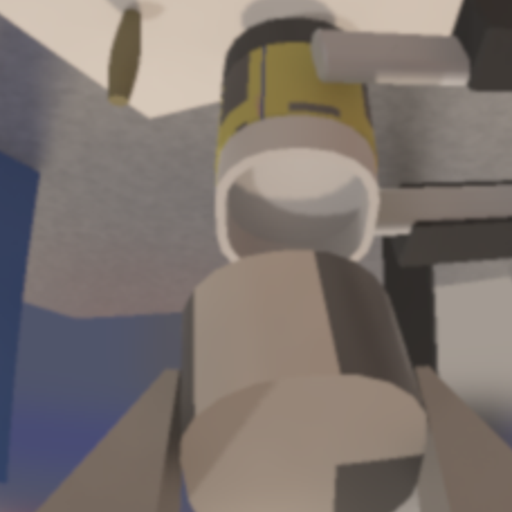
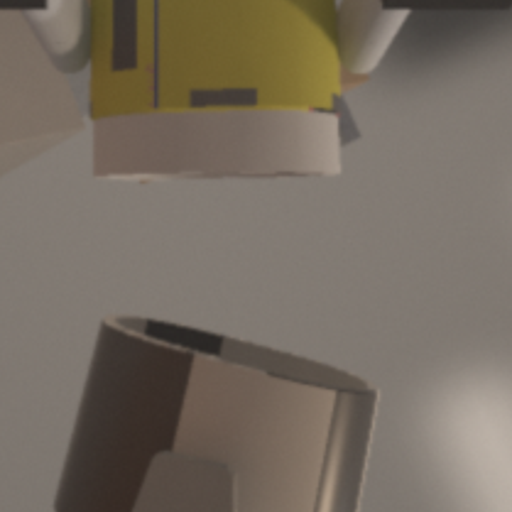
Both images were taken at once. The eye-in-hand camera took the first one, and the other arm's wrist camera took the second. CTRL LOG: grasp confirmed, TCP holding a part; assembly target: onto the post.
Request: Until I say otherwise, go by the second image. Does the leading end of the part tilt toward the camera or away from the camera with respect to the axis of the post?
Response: Away
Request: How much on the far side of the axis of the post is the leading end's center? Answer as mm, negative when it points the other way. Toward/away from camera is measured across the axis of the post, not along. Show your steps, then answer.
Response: The second image: leading end at (239, 350), post at (216, 175)
The first image: leading end at (286, 347), post at (296, 221)
Let g be the gap along the axis, d the offset away from the second image's camera, and s the offset to the right in the second image
s ≈ 3.3 mm
In the second image it looks 29.2 mm out along the axis: 1.0 g + 0.03 d = 29.2
In the first image it looks -2.5 mm across the axis (right is positive): -0.99 d - 0.15 s = -2.5
Solving: g = 29.1 mm, d = 2.0 mm
Final answer: 2.0
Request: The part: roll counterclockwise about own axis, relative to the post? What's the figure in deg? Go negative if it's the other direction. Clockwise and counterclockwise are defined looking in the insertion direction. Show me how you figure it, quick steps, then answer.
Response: Across its leading end, its midline runs from (108, 314) to (379, 388)
Matched to the post, that would run from (107, 314) to (379, 387)
So it's rolled about 1° counterclockwise
Final answer: 1
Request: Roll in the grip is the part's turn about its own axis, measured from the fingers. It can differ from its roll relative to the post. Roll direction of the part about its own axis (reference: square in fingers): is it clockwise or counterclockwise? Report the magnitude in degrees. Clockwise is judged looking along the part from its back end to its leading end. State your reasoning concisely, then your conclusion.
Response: Across its leading end, its midline runs from (108, 314) to (379, 388)
Square in the fingers, that would run from (107, 314) to (379, 388)
So it's rolled about 1° counterclockwise
Final answer: Counterclockwise, 1°
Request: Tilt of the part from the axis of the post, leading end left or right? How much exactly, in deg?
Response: Right, 15°
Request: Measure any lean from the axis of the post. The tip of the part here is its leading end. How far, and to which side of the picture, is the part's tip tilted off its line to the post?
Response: 15° to the right
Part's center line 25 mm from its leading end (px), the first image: (302, 452)
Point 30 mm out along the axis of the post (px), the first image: (300, 343)
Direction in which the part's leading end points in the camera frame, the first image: [-0.14, -0.46, 0.88]
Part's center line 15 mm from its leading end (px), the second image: (218, 443)
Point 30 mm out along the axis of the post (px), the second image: (220, 357)
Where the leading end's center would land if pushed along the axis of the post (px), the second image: (235, 175)
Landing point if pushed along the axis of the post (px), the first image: (285, 230)
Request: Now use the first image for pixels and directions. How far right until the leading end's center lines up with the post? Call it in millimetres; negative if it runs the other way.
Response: 2.5
